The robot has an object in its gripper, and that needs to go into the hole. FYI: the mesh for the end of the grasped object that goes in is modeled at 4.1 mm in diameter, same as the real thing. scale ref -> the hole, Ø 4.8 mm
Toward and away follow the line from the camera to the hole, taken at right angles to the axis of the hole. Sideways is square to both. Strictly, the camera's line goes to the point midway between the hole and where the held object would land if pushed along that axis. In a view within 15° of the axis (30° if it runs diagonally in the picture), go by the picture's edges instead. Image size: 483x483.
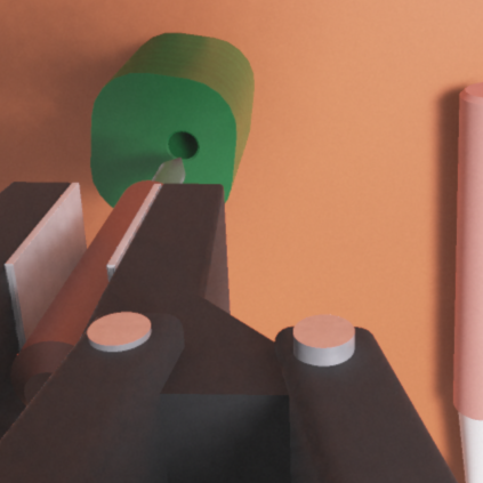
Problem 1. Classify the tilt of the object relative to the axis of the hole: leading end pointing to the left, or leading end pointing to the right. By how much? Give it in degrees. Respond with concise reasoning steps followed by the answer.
Leading end at [179, 159]
10 mm back along its center line: [166, 183]
If it were straight, that would be at [166, 185]
The difference has a component of 1.0 px to the left
At about 6.91 px/mm, that's 1.0 / 6.91 = 0.1 mm
Its tail end leans asin(0.1 / 10) = 1° that way, so its leading end points to the right
Answer: 1 deg right
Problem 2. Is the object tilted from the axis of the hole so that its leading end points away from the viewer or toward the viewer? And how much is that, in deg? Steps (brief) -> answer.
If it were straight, the object would be seen about 25° from end-on
It's seen about 24° from end-on
Its tail end leans 25 - 24 = 1° toward the viewer, so its leading end points away from the viewer
Answer: 1 deg away
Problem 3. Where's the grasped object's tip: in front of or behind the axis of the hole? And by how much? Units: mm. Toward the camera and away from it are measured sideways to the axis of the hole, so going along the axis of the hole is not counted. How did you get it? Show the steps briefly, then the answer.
Leading end at [179, 159], hole at [182, 146]
Gap along the axis ≈ 2.7 mm
Pushed straight in, it lands at [182, 152]
Its miss has a component of 5.8 px away from the viewer
Scale that way ≈ 5.66 px/mm
Offset = 5.8 / 5.66 = 1.0 mm
Answer: 1.0 mm behind
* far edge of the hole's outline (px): [176, 158]
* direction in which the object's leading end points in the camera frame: [0.01, -0.38, 0.93]
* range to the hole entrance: 13.5 cm
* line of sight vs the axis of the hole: 24 deg
